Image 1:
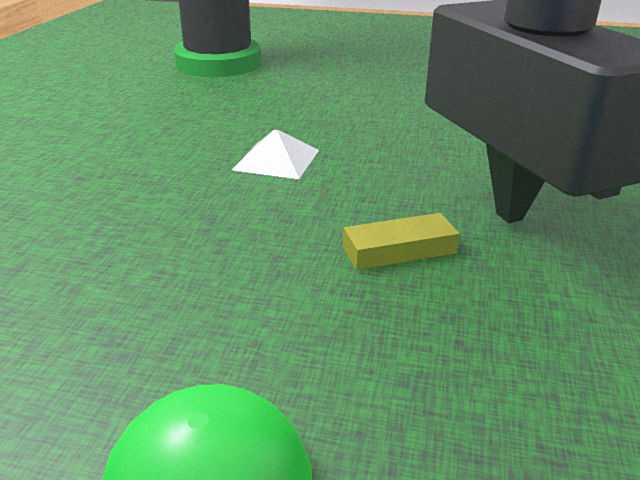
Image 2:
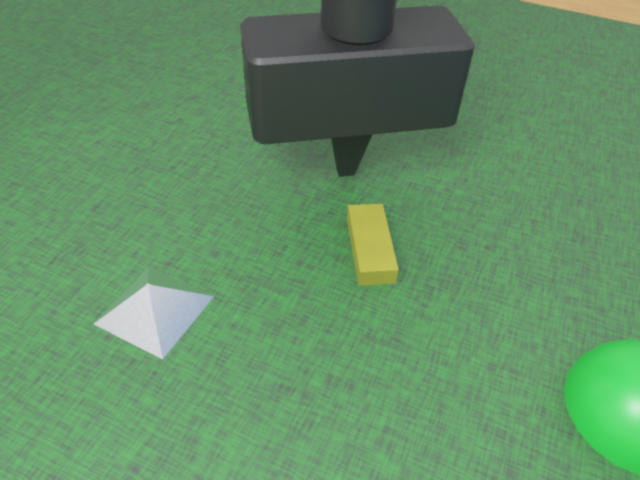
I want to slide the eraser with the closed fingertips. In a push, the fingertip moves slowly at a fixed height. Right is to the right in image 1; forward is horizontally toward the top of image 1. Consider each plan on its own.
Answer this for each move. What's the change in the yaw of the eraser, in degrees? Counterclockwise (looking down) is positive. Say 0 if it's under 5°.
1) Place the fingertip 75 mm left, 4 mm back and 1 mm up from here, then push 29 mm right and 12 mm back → -21
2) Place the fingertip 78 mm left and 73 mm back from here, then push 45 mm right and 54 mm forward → 22
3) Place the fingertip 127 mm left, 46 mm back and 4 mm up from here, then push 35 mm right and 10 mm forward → 0
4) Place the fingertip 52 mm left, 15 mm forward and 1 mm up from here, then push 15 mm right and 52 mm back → -47
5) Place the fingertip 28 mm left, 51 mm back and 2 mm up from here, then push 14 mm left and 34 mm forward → 29
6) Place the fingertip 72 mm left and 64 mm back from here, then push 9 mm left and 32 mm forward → -30
